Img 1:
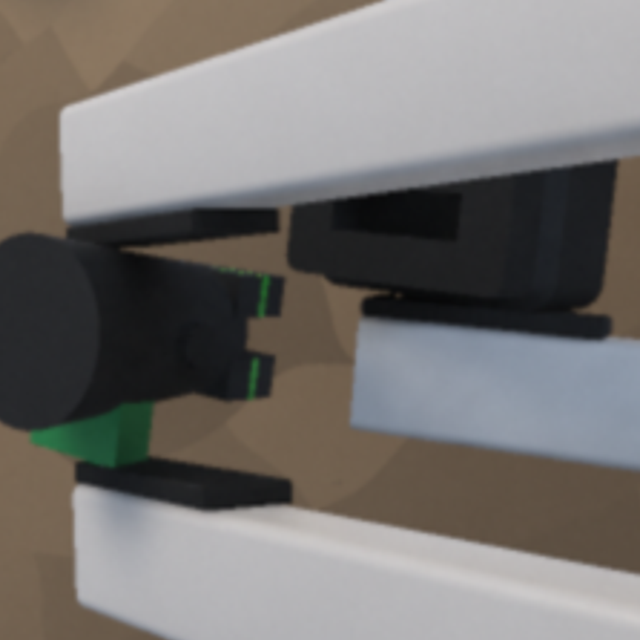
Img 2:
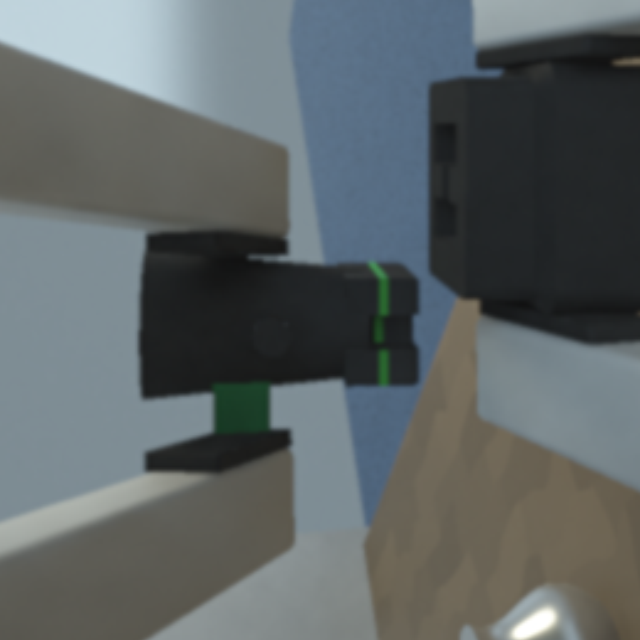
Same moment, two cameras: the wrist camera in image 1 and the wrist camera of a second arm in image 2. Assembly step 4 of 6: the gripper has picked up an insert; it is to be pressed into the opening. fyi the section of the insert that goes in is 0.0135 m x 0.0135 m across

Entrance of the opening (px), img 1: [398, 169]
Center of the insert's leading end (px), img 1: [228, 326]
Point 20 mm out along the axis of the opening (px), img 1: [296, 155]
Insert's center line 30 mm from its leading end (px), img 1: [57, 331]
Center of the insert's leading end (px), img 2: [411, 321]
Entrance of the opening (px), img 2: [445, 182]
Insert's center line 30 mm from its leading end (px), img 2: [180, 323]
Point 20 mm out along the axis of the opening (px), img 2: [272, 183]
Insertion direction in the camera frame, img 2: [1.00, 0.00, 0.08]
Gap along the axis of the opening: 1.2 mm
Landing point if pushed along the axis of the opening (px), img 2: [420, 321]
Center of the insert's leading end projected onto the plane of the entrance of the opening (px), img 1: [234, 326]
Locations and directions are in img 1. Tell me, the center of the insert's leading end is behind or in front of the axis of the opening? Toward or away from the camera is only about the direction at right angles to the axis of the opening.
Behind
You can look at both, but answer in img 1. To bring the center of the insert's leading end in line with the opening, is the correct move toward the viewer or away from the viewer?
Toward
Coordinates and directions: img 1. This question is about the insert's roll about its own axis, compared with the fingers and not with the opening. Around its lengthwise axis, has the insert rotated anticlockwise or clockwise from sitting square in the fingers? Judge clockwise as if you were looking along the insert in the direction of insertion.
Clockwise
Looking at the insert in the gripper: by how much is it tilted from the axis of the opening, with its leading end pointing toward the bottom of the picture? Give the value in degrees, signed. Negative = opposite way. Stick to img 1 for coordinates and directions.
0
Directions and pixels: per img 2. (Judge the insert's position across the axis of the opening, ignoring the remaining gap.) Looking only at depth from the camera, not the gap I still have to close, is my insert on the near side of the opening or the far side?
It's on the far side.
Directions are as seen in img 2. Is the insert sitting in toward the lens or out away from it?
out
